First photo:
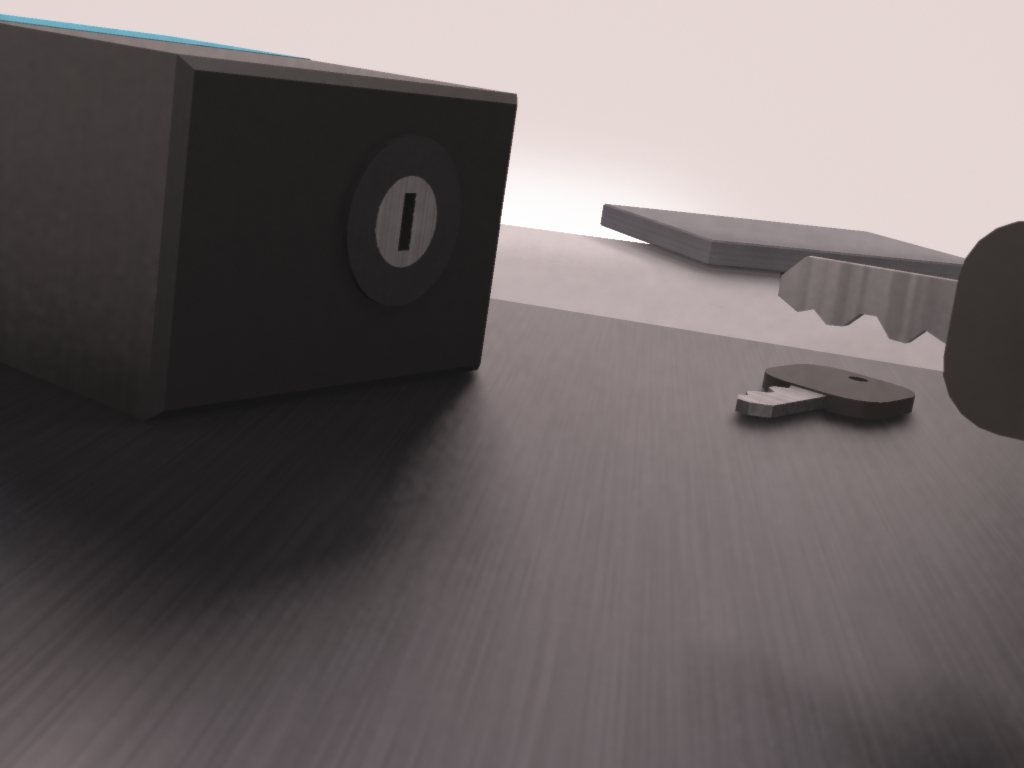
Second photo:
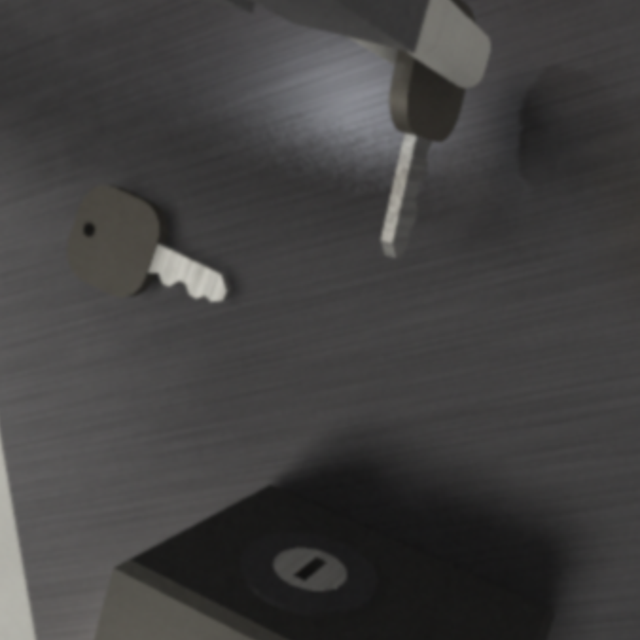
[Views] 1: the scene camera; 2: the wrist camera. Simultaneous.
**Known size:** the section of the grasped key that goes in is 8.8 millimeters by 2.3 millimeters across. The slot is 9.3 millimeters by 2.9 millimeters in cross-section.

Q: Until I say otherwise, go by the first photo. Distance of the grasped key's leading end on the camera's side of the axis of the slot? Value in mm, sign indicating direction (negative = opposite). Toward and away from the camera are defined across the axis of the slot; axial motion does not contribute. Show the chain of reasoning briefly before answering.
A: The first photo: leading end at (782, 285), slot at (406, 221)
The second photo: leading end at (393, 256), slot at (310, 568)
Let g be the gap along the axis, d the offset away from the first photo's camera, and s the offset downward in the first photo
s ≈ -3.5 mm
In the first photo it looks 50.4 mm out along the axis: 0.77 g + 0.64 d + 0.01 s = 50.4
In the second photo it looks -1.3 mm across the axis (right is positive): -0.86 d + 0.51 s = -1.3
Solving: g = 66.0 mm, d = -0.6 mm
Final answer: +0.6
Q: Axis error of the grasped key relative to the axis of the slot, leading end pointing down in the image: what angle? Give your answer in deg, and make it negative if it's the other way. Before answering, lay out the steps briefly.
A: Leading end at (782, 285)
30 mm back along its center line: (1012, 326)
If it were straight, that would be at (1007, 337)
The difference has a component of 11.2 px up in the image
At about 8.31 px/mm, that's 11.2 / 8.31 = 1.3 mm
Its rear end leans asin(1.3 / 30) = 2° that way, so its leading end points down in the image
Final answer: +2
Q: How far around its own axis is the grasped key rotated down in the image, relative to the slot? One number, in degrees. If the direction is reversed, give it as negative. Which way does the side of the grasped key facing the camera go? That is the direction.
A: -1
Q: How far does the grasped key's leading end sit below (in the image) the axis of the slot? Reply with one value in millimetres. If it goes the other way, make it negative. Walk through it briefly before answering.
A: Leading end at (782, 285), slot at (406, 221)
Gap along the axis ≈ 65.8 mm
Pushed straight in, it lands at (409, 199)
Its miss has a component of 22.2 px up in the image
Scale that way ≈ 6.29 px/mm
Offset = 22.2 / 6.29 = 3.5 mm
Final answer: -3.5
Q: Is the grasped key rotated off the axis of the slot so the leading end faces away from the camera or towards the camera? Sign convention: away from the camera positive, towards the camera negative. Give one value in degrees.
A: -2
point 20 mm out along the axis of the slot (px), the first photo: (506, 245)
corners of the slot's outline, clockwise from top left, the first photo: (404, 192), (416, 193), (409, 250), (397, 250)
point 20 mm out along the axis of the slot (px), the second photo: (337, 475)
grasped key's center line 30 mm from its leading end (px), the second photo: (428, 100)
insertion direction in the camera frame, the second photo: [-0.28, 0.96, 0.07]
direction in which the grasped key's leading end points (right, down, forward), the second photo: [-0.23, 0.97, 0.10]
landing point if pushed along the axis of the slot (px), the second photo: (301, 576)
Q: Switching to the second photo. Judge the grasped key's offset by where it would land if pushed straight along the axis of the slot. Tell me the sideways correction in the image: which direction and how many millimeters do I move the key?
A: Right, 1.3 mm
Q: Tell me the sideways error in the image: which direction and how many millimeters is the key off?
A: Left, 1.3 mm
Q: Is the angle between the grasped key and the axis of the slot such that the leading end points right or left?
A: right
